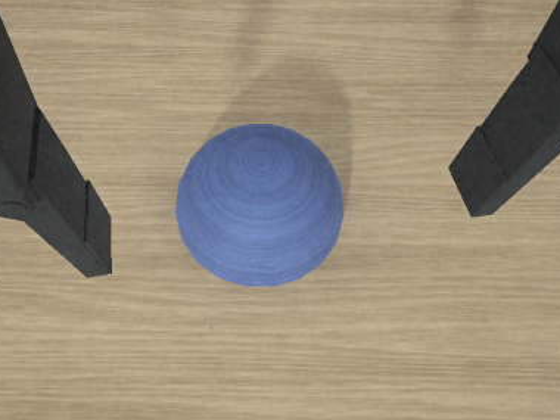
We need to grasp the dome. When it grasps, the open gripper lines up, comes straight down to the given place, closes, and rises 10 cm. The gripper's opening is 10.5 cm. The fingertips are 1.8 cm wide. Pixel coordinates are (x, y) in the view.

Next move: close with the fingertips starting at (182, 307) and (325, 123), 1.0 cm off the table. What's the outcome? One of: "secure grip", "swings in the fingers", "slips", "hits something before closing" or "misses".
secure grip
